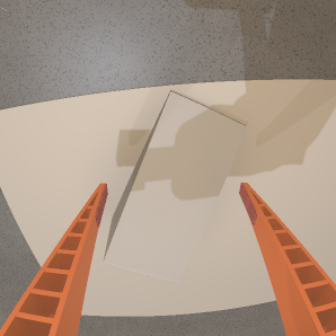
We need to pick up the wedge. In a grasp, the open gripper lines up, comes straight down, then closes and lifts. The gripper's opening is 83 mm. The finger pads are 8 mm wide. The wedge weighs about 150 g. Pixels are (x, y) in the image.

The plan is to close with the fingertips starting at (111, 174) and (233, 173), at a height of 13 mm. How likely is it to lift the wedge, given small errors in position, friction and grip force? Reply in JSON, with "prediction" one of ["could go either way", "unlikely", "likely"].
{"prediction": "could go either way"}
